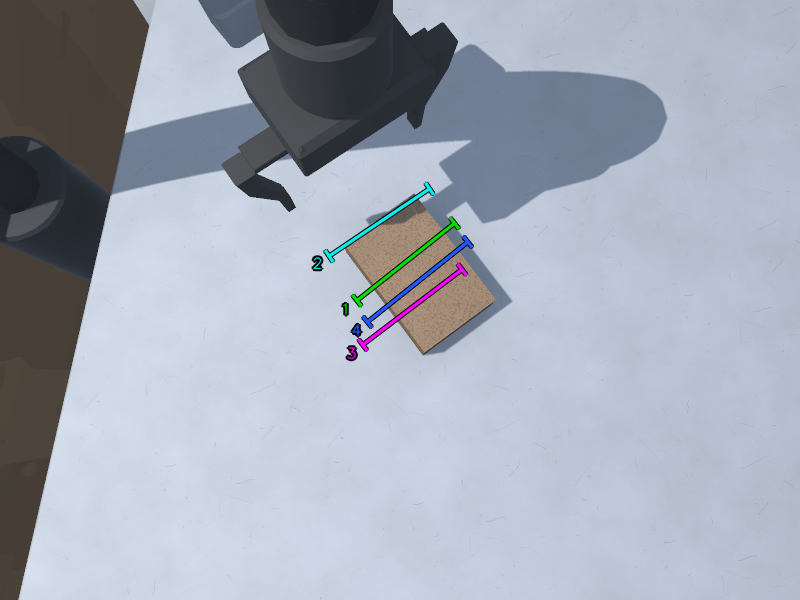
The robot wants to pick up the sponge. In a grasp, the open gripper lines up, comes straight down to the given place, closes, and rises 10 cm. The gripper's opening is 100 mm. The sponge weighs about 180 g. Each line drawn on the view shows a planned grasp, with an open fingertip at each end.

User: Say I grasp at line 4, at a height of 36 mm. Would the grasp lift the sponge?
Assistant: No.
